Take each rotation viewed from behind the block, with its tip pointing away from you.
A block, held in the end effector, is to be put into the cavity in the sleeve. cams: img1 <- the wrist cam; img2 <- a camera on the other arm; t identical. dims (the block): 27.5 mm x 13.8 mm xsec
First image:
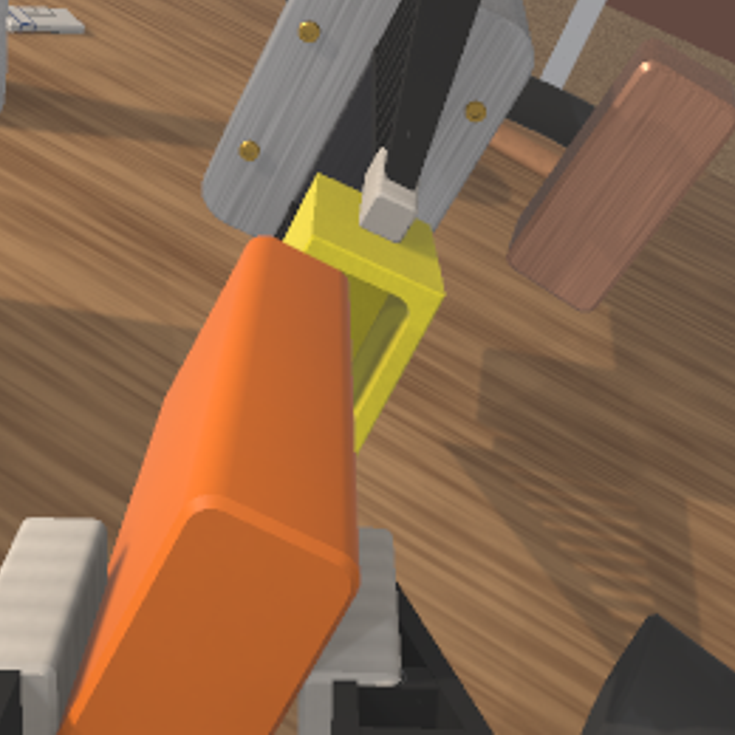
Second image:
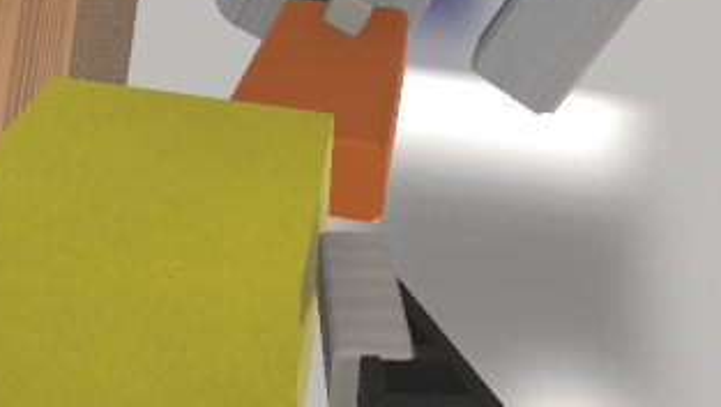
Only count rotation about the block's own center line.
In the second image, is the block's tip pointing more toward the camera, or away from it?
Toward
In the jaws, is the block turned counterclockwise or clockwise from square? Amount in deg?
25.9° clockwise
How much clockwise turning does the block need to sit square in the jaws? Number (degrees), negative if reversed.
-25.9
